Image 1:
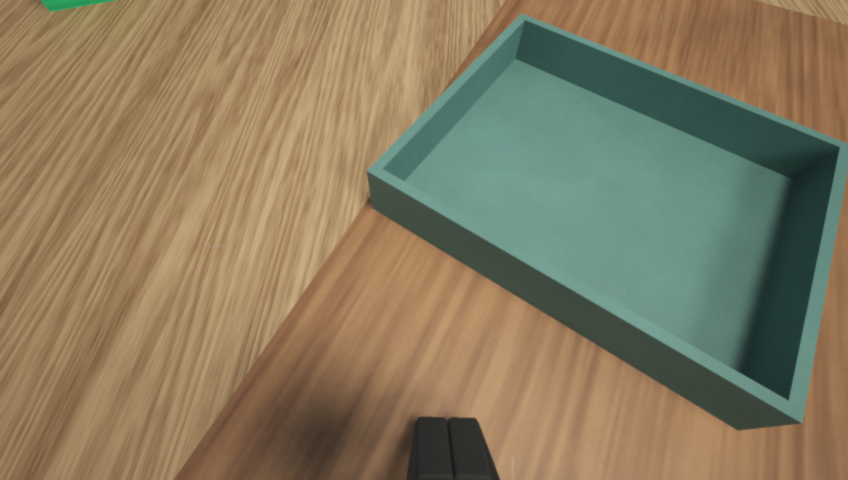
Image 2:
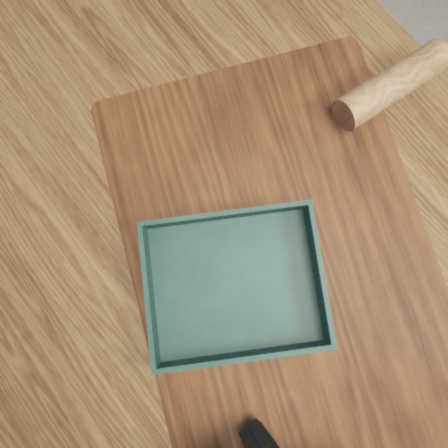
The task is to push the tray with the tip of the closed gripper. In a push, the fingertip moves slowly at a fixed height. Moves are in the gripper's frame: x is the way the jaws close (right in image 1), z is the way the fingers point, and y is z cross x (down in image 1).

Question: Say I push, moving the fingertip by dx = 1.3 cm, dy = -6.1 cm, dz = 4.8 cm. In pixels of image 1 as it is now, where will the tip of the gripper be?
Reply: [476, 214]

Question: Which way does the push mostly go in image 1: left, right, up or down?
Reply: up

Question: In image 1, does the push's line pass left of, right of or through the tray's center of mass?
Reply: Left of it

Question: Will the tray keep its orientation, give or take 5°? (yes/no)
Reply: no
